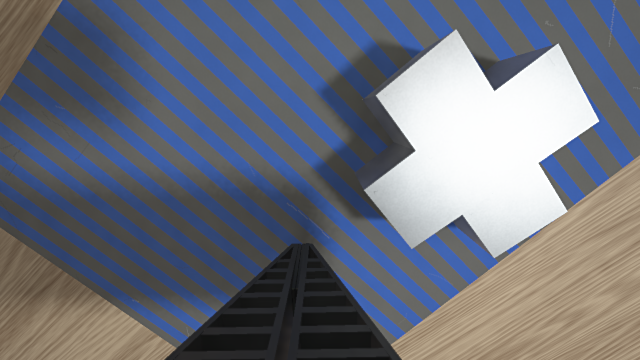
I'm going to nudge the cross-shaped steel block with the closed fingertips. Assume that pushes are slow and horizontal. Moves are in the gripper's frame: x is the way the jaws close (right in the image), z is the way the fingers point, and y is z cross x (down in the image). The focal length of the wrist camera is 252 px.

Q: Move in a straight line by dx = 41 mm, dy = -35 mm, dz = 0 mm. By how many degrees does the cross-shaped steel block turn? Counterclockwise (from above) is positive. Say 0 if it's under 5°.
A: 0
